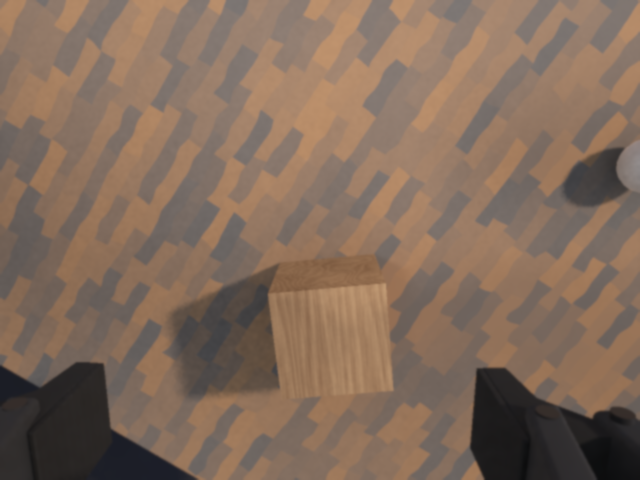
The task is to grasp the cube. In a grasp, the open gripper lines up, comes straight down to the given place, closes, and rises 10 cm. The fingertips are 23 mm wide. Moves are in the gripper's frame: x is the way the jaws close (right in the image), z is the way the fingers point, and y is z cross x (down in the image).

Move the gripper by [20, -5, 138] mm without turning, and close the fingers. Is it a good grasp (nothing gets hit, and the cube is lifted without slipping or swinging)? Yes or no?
No

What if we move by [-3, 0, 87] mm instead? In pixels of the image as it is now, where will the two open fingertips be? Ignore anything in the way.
[193, 294] and [407, 296]

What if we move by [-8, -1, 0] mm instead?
[80, 397] and [442, 402]
